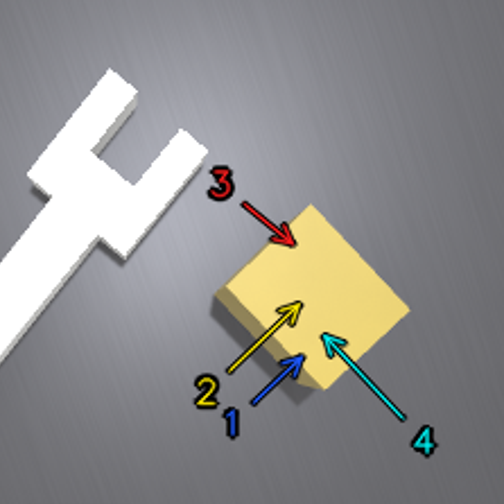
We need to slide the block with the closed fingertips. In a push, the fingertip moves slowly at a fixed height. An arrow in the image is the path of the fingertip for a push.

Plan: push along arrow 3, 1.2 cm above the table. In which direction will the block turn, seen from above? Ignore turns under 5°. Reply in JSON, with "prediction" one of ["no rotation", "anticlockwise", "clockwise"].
{"prediction": "clockwise"}
